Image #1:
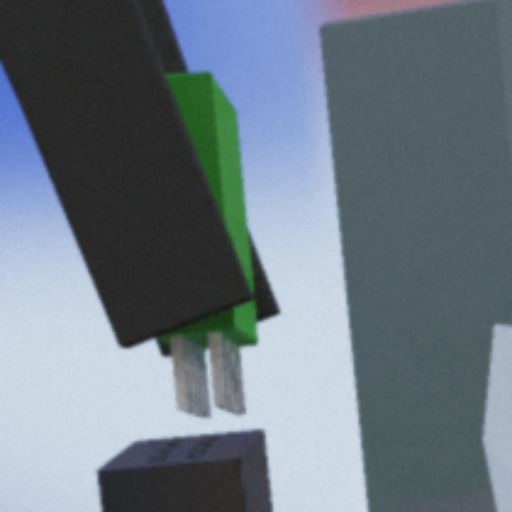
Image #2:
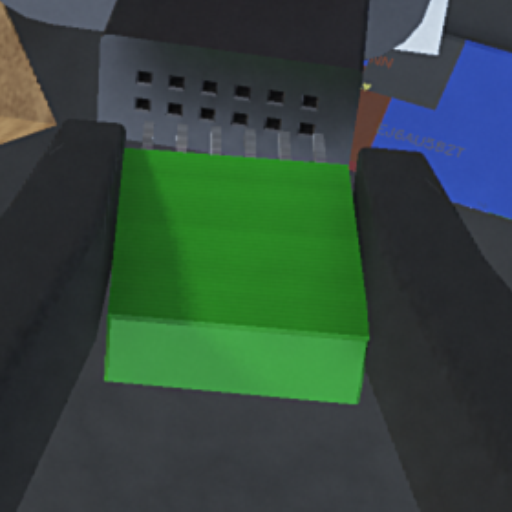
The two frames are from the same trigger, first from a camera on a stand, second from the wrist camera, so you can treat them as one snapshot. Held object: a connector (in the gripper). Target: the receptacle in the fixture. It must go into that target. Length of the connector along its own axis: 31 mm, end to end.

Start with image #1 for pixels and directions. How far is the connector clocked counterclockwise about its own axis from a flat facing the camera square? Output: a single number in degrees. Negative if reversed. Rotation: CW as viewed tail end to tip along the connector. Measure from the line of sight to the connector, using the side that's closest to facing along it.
-6.4
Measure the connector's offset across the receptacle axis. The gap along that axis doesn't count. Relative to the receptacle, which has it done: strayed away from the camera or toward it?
away
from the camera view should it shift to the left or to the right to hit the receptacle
to the left
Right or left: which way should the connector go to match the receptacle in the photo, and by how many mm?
Left, 3 mm
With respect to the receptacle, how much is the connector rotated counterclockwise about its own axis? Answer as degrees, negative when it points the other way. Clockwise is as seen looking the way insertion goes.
0.0
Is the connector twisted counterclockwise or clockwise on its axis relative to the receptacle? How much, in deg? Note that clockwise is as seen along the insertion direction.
0.0°
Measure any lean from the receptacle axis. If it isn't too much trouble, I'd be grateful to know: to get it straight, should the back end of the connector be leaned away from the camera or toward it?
Toward
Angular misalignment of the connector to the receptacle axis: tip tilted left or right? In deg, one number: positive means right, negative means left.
-0.9
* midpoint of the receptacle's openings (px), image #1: (185, 448)
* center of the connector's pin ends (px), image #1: (212, 412)
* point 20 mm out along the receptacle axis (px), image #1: (162, 241)
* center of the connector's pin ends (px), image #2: (231, 145)
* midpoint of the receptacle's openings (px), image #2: (224, 104)
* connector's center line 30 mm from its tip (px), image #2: (233, 353)
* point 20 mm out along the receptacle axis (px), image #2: (195, 222)
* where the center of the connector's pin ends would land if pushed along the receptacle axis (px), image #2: (235, 128)
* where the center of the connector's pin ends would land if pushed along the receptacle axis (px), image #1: (216, 444)
